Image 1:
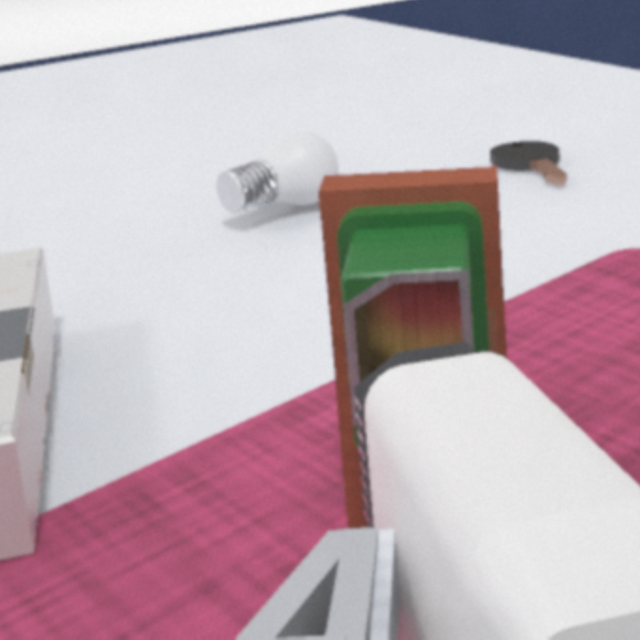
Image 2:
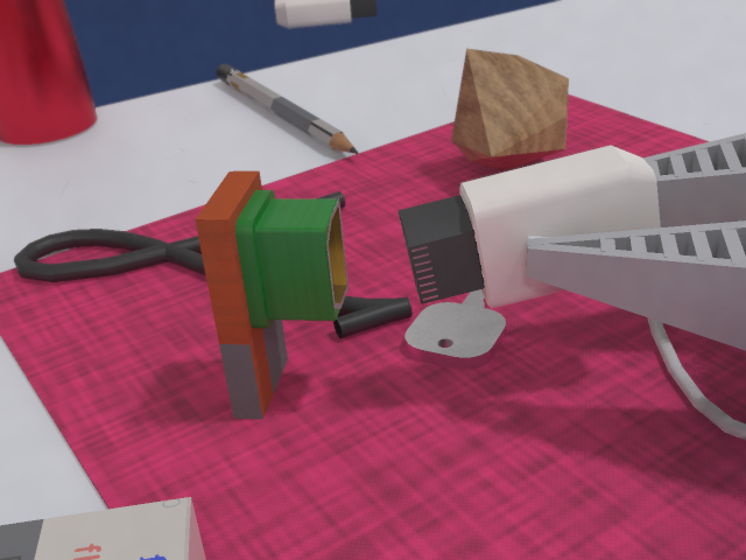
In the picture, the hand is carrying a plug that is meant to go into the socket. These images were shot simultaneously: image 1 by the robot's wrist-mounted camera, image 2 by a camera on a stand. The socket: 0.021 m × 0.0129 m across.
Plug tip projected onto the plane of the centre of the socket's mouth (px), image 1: x=420, y=370
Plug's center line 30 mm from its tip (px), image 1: x=499, y=575

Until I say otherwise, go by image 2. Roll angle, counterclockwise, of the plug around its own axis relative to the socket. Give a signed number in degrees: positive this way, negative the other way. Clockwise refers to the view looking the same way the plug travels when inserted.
0
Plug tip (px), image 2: x=411, y=263
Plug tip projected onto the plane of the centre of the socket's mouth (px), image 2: x=338, y=262
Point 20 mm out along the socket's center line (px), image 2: x=426, y=261
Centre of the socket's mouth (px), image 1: x=411, y=362
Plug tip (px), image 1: x=416, y=442

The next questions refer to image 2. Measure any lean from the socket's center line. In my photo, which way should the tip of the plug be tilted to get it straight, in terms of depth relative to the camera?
Away from the camera

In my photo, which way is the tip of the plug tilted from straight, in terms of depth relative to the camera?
Toward the camera
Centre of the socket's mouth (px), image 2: x=337, y=260
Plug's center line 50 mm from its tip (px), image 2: x=630, y=207
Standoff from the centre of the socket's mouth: 0.016 m
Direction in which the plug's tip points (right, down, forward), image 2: [-0.97, 0.24, 0.02]
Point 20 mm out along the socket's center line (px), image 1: x=404, y=451

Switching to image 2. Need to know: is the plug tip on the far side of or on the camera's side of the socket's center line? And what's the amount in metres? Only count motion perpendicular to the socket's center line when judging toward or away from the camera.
Far side, 0.001 m
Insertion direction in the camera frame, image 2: [-0.98, -0.02, 0.18]

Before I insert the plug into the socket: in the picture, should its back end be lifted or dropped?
Dropped

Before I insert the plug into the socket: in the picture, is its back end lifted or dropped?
Lifted

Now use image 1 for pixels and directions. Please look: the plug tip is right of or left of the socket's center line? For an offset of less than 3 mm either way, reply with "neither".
neither

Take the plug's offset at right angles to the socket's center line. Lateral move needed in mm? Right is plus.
-1 mm
